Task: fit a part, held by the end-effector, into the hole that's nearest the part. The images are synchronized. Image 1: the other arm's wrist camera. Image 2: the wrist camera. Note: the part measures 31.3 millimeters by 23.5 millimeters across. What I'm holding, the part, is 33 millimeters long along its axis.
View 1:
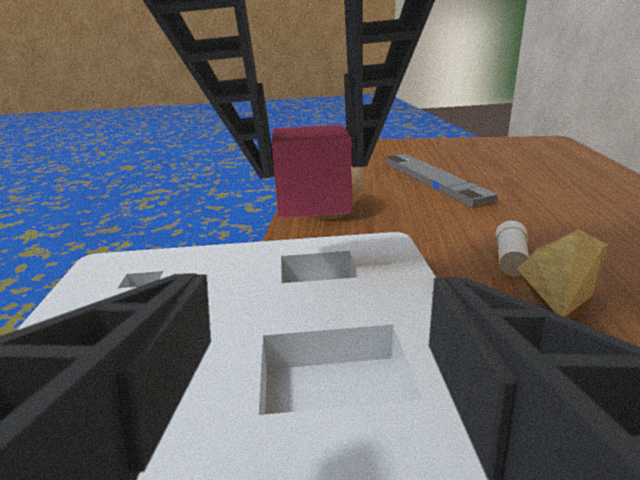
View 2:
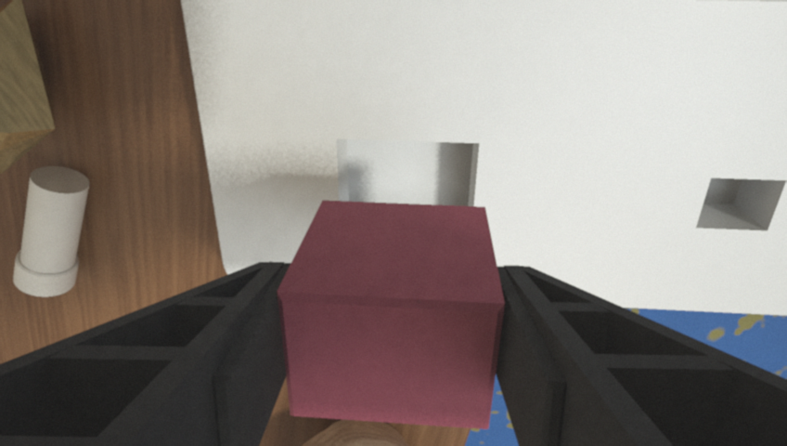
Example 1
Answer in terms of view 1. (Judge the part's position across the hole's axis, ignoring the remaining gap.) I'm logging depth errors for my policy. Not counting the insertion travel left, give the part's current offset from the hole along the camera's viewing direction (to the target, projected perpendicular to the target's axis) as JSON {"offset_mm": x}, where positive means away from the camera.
{"offset_mm": 1.1}
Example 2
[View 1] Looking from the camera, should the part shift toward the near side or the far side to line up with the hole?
Near side
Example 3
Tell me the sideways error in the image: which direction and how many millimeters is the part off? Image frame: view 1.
Left, 0.8 mm
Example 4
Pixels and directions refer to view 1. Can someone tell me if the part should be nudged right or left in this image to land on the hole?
It should be nudged right.
